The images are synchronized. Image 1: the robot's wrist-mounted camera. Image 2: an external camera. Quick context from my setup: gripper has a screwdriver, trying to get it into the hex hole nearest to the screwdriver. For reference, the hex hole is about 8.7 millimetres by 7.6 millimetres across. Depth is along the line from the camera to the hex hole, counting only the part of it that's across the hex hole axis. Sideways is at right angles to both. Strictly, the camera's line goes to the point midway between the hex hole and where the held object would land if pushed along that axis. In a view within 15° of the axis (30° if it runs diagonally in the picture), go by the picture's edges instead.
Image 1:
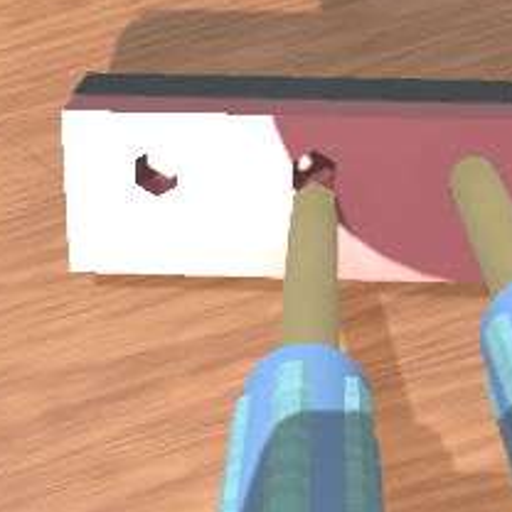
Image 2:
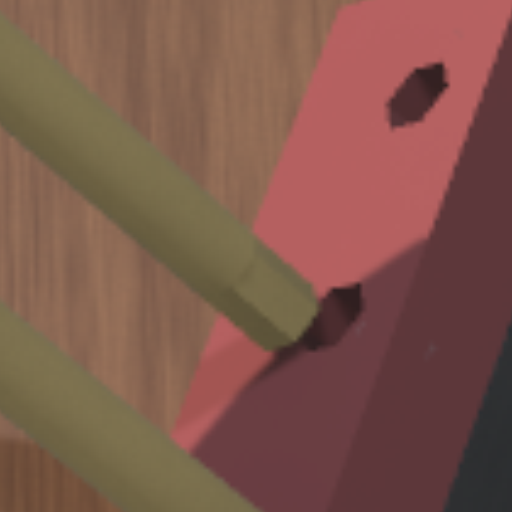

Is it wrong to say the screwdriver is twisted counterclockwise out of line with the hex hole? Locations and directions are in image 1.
No
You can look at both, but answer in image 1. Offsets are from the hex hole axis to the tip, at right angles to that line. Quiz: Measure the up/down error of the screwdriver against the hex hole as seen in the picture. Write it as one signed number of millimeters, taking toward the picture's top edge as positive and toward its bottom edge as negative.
-4.4 mm
